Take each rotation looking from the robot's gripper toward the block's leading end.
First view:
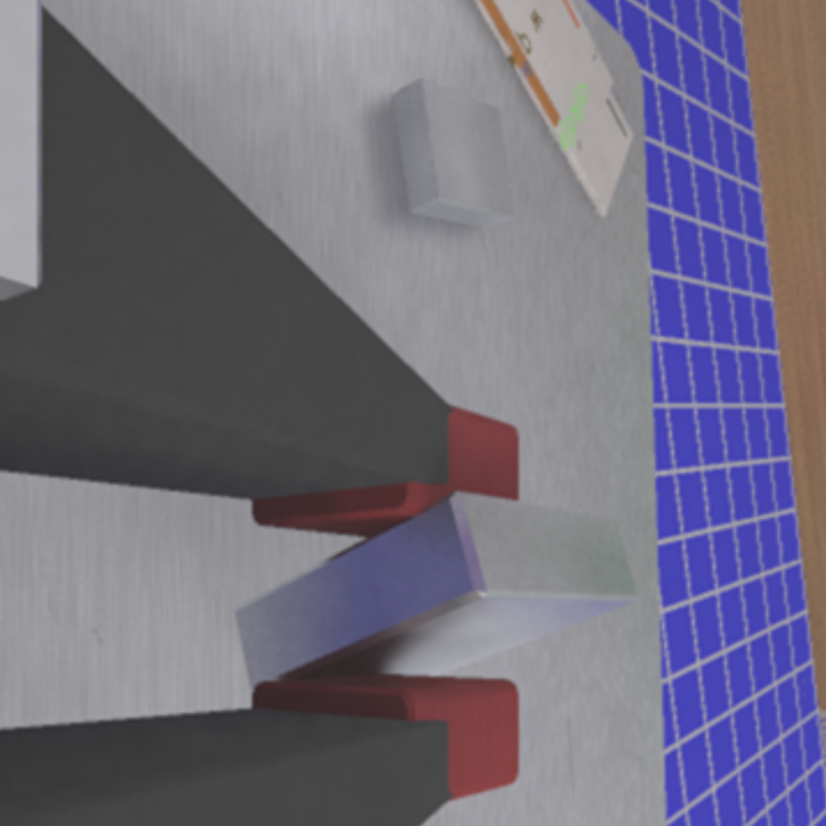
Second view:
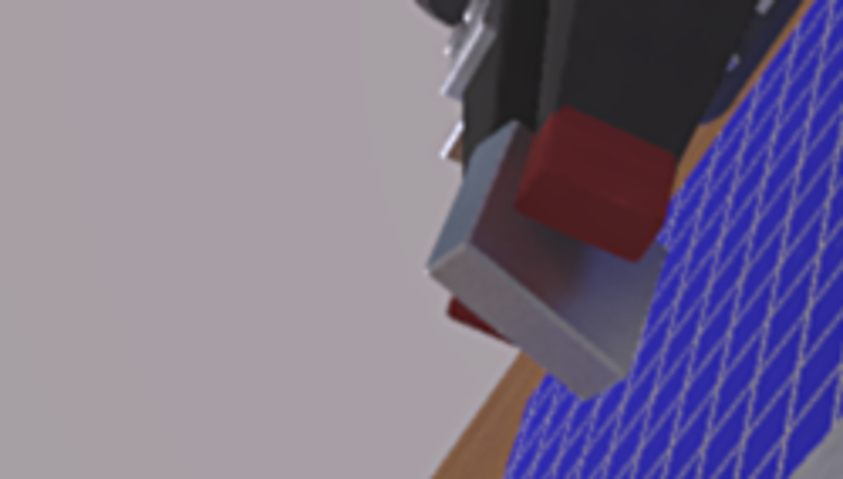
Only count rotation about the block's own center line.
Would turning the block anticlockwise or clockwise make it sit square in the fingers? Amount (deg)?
Clockwise, 18.1 degrees
